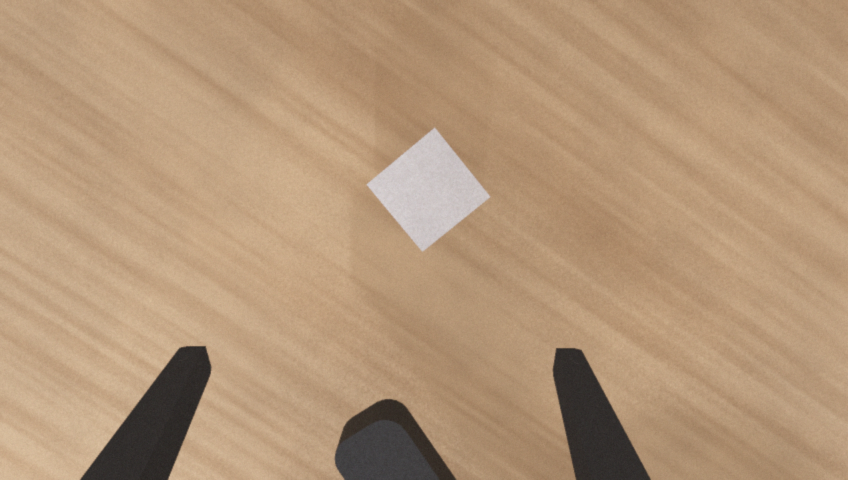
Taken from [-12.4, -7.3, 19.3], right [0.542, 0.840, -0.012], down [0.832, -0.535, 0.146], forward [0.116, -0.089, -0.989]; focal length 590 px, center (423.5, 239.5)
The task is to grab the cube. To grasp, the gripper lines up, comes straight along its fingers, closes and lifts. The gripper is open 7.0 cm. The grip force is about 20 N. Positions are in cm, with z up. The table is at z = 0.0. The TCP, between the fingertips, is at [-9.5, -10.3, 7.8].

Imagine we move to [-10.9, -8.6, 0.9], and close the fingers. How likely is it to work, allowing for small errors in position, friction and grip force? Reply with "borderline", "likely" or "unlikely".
unlikely

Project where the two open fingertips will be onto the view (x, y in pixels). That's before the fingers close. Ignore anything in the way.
[309, 213] and [532, 214]
